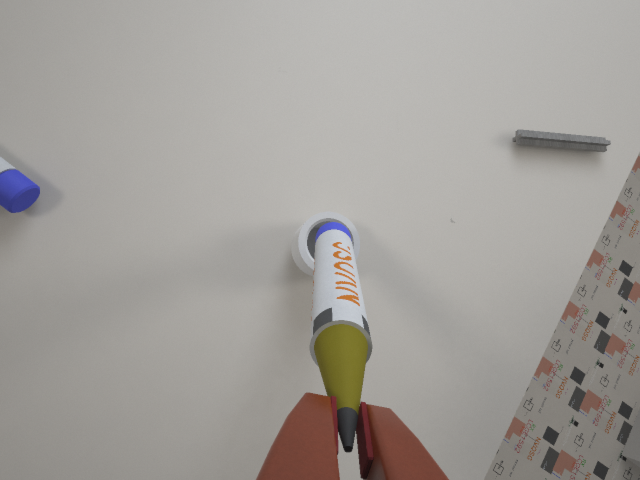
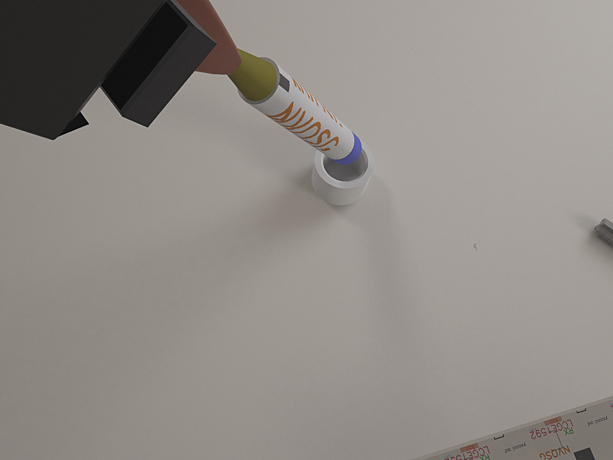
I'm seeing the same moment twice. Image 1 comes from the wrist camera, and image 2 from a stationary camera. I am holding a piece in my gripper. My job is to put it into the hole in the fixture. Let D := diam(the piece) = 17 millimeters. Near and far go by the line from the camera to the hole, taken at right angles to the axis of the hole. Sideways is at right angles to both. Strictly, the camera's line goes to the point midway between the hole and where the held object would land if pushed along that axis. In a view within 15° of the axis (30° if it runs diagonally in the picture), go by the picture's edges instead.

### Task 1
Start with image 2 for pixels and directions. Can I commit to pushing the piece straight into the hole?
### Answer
No. Swing the piece's back end 22 degrees right and 20 degrees away from the camera, pivoting on its leading end. Then push it straight in.
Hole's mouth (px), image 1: [329, 242]
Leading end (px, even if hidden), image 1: [333, 238]
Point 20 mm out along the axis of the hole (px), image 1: [340, 237]
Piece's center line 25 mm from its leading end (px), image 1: [334, 256]
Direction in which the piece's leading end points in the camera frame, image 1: [0.00, -0.32, 0.95]
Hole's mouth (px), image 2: [344, 161]
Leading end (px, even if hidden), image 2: [346, 149]
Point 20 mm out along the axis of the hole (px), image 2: [349, 142]
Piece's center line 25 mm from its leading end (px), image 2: [329, 136]
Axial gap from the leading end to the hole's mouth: 0.011 m
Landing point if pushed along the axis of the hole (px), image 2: [343, 159]
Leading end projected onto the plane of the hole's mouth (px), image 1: [327, 241]
